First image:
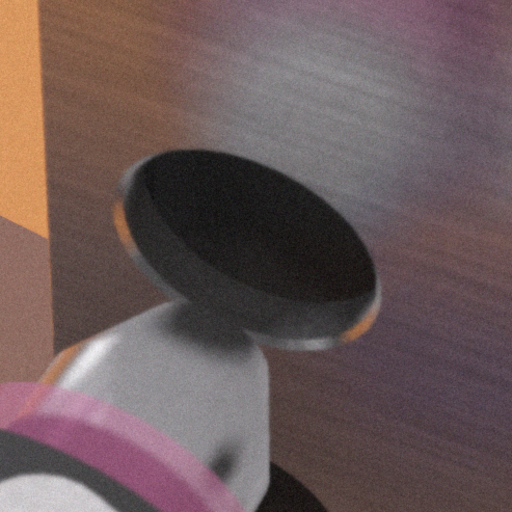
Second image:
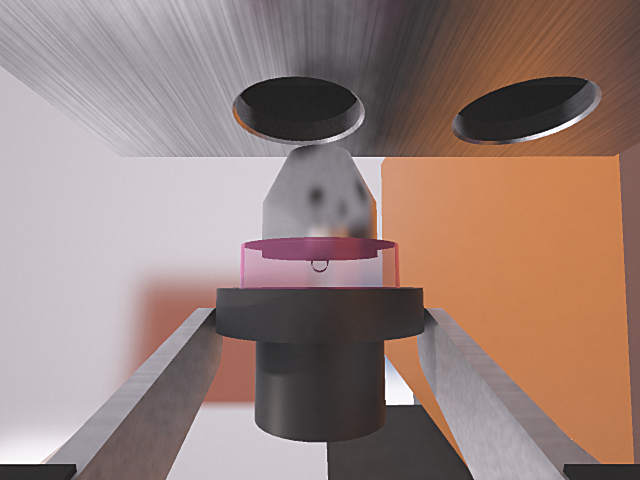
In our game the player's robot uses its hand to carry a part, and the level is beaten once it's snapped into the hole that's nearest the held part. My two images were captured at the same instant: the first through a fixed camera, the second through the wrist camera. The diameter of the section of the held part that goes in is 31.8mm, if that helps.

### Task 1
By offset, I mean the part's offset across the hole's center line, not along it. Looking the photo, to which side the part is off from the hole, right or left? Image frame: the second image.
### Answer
Right
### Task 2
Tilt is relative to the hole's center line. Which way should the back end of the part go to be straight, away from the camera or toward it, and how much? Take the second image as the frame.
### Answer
Toward the camera, 4 degrees.
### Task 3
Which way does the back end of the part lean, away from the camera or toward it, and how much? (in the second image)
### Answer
Away from the camera, 4 degrees.
